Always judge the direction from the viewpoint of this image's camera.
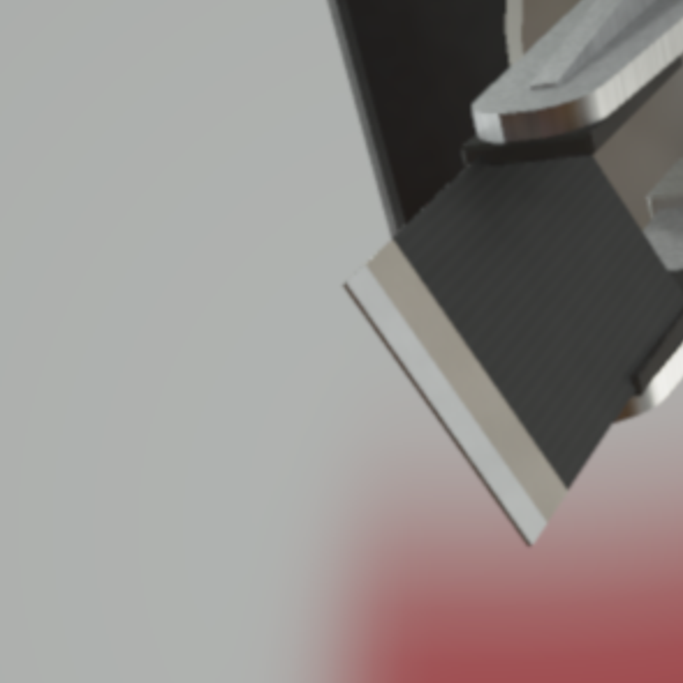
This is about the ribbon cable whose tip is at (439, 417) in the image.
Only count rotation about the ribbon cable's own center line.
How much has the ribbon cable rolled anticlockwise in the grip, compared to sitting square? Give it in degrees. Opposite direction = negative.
23
